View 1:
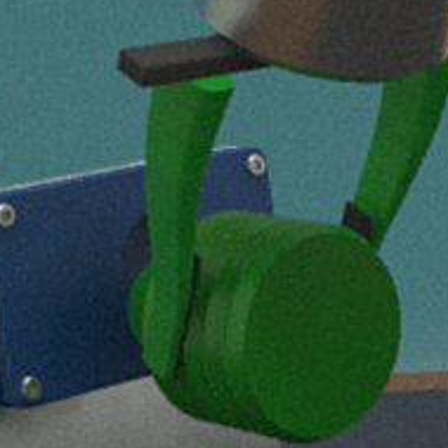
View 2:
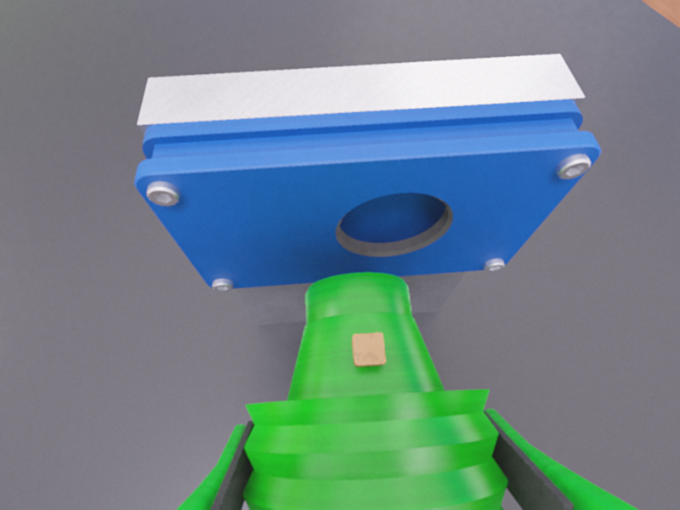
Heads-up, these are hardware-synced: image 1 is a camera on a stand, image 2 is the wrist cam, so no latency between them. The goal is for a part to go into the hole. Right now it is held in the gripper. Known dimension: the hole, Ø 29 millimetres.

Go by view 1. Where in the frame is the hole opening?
x=166, y=260

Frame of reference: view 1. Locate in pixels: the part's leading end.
x=167, y=304

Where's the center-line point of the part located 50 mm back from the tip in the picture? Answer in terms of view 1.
x=280, y=326

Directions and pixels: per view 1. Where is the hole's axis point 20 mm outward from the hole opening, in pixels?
x=210, y=259

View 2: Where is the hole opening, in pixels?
x=393, y=228

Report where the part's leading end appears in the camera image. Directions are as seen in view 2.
x=356, y=288

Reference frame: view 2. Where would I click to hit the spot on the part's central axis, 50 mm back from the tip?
x=374, y=501

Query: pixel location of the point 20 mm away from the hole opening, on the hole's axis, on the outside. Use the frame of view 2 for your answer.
x=406, y=299

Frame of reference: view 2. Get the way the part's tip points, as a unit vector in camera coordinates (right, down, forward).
[-0.06, -0.92, 0.38]

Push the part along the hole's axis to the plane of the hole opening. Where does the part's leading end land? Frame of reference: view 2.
x=352, y=251

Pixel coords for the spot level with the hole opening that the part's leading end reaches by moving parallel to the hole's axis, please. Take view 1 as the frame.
x=142, y=305

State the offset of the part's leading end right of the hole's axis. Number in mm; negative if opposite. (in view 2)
-12.3

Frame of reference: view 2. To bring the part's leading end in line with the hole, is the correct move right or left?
right

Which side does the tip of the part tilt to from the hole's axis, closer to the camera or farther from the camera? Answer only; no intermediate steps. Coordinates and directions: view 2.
closer

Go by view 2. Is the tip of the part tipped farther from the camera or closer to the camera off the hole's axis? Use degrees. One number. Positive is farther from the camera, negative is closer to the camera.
-6.5

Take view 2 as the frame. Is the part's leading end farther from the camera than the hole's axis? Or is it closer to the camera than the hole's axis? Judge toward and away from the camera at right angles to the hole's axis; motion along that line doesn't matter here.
farther

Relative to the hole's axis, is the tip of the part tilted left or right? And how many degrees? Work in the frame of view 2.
right, 2.1°

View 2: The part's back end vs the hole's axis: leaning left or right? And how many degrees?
left, 2.1°
